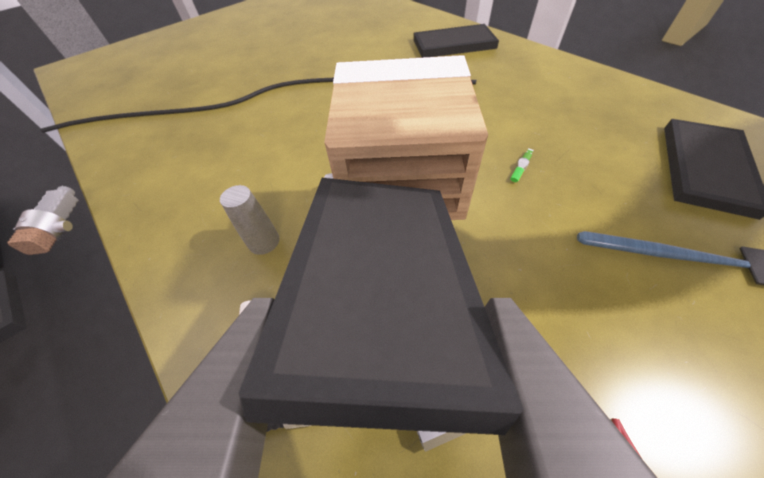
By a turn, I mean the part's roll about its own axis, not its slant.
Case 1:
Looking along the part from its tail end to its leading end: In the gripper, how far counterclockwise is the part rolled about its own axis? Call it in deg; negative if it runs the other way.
-7
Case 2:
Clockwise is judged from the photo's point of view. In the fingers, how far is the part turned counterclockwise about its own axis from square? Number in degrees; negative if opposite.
-7
